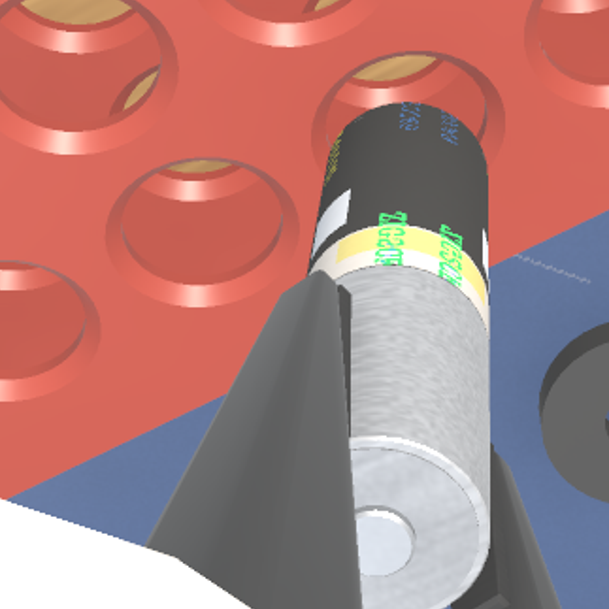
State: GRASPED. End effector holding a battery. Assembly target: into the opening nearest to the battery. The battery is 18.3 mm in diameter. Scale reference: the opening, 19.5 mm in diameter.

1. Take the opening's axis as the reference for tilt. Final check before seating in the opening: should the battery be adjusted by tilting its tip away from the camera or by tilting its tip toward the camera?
It should be adjusted by tilting its tip 13° toward the camera.
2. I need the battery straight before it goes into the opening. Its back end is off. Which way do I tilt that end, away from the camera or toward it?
Away from the camera.
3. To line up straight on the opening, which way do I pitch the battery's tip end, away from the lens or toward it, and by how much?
Toward the lens, 13°
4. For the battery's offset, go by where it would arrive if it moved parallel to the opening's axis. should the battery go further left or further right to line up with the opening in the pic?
further right
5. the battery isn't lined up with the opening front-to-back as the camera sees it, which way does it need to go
back, away from the camera
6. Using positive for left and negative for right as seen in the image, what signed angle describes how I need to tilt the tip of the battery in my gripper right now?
7°
